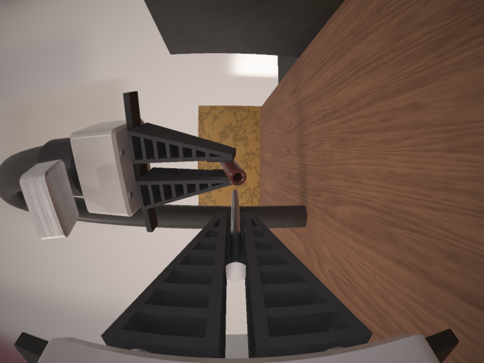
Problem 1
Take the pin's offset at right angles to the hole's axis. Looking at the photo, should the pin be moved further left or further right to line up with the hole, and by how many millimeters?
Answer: Further right, 2.2 mm
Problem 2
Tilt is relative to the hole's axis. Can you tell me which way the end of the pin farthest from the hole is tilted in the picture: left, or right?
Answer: Left
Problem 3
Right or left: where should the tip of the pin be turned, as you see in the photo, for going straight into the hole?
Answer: left
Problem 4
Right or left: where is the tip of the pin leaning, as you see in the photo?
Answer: right
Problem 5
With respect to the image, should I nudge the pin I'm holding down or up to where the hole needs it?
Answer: up
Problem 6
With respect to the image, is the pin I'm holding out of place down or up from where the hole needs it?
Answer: down
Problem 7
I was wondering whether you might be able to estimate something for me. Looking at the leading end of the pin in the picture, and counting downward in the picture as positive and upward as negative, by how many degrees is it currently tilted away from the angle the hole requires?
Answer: +2°
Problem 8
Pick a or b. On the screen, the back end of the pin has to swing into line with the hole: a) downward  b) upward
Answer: a
